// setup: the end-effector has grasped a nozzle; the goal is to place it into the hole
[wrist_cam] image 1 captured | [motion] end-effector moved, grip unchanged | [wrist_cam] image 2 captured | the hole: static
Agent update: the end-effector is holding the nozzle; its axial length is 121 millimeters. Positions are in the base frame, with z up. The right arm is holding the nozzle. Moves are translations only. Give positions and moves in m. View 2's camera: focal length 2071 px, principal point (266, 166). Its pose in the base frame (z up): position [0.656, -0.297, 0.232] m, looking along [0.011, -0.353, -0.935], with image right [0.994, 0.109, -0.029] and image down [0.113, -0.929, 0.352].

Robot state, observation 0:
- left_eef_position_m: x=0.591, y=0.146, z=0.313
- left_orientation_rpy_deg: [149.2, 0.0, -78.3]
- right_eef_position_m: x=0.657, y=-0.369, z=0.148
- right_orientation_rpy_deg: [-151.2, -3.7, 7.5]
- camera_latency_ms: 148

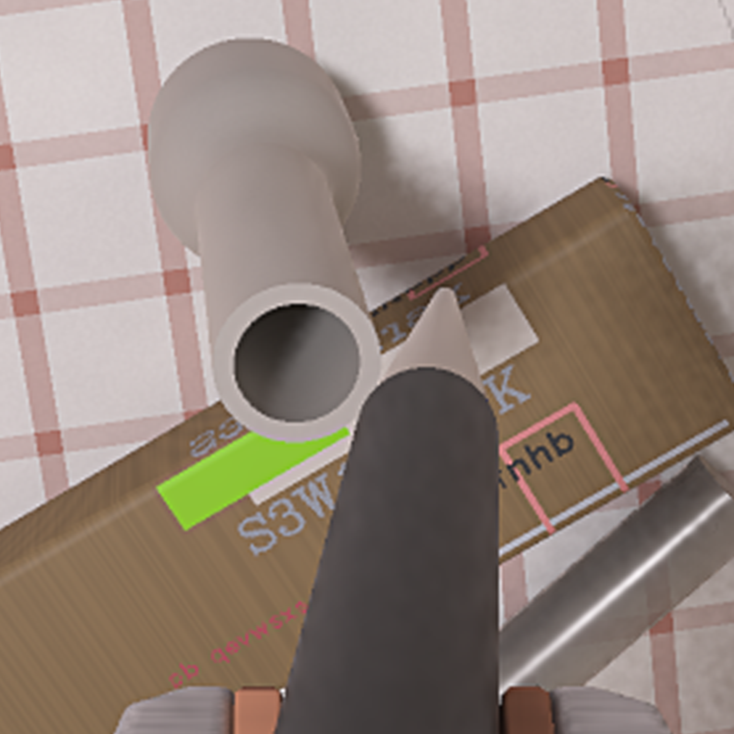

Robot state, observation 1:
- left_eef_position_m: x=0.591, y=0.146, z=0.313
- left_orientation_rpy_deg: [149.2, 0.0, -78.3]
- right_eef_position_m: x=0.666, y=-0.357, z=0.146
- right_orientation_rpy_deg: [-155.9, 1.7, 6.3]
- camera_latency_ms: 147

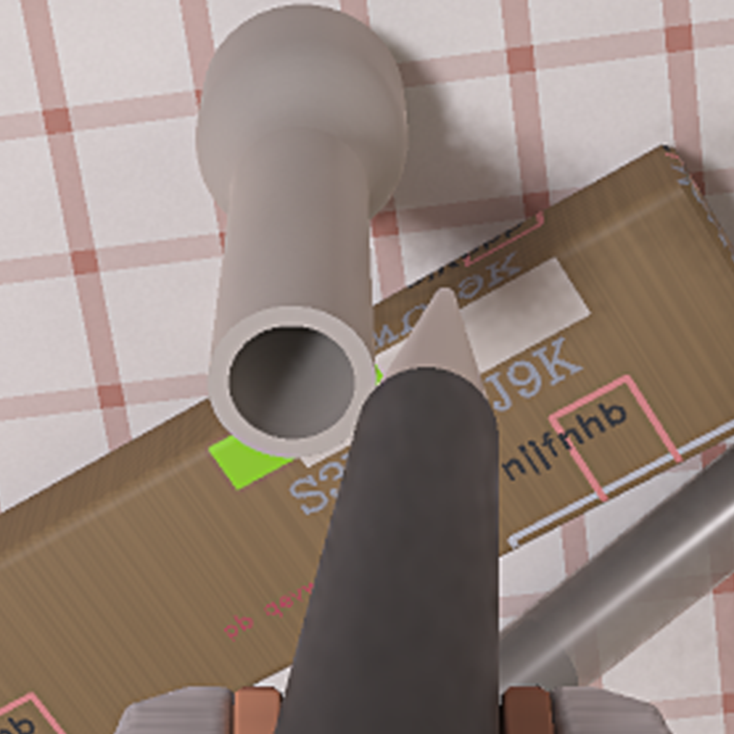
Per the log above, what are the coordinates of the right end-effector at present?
x=0.666, y=-0.357, z=0.146
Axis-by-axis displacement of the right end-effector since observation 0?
x=0.009, y=0.012, z=-0.002
